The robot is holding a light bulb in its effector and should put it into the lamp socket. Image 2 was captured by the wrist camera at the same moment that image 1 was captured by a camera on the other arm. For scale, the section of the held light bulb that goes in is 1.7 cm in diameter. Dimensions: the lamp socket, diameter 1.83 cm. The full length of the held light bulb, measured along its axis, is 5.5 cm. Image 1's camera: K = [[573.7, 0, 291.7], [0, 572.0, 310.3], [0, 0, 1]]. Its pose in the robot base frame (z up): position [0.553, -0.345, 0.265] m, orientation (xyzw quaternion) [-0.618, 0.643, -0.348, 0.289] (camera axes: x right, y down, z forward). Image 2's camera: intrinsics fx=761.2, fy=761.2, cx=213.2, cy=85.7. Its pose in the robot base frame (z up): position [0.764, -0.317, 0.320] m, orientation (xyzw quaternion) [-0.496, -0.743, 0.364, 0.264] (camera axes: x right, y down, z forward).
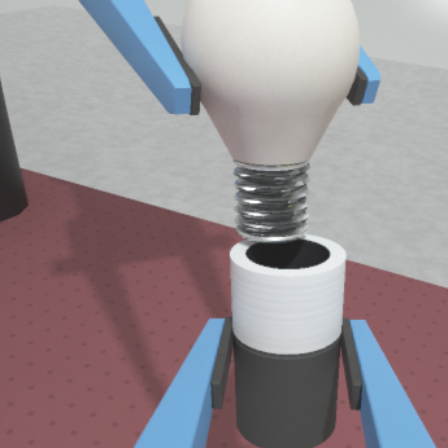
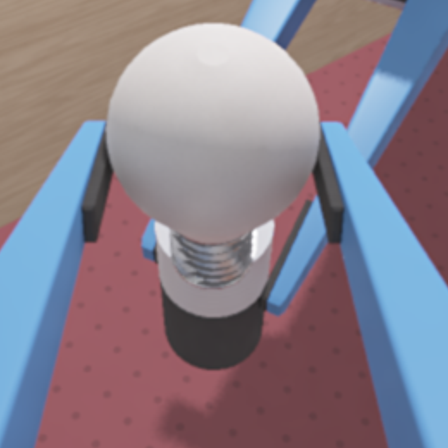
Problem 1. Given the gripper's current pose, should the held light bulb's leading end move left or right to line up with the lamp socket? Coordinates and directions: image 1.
right
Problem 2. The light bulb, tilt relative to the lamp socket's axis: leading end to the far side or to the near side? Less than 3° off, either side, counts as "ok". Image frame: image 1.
ok
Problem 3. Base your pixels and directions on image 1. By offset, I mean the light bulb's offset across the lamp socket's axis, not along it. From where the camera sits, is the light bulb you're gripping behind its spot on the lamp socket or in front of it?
Behind
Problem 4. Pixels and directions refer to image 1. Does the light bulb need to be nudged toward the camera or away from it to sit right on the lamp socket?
Toward it
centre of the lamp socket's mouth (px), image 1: [288, 252]
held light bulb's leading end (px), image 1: [271, 231]
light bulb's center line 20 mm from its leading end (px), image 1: [271, 141]
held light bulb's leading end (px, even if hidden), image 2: [212, 254]
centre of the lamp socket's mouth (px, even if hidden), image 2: [214, 220]
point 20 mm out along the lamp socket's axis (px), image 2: [214, 160]
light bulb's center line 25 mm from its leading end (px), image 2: [212, 177]
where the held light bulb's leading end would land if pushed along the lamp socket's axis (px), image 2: [212, 259]
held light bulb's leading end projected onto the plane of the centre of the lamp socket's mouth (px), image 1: [271, 238]
